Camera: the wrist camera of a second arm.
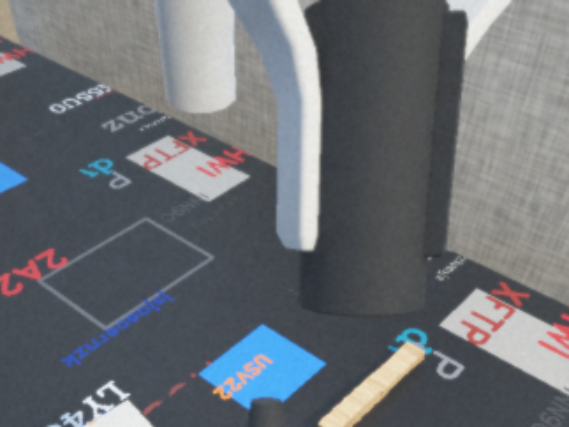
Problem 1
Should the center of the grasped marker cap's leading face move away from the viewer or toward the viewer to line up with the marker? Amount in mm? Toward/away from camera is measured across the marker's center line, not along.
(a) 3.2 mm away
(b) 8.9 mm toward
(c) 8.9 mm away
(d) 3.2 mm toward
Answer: b
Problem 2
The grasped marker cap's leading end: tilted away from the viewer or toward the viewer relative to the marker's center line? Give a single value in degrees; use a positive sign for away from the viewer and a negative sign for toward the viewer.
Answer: 4
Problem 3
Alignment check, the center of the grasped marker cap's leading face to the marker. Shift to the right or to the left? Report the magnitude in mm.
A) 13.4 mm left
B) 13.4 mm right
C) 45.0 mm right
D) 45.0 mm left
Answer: A
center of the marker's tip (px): [266, 400]
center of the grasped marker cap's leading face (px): [360, 305]
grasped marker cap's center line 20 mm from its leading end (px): [367, 160]
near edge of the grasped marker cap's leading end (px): [364, 317]
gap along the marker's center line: 12.7 mm
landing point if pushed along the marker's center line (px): [356, 388]
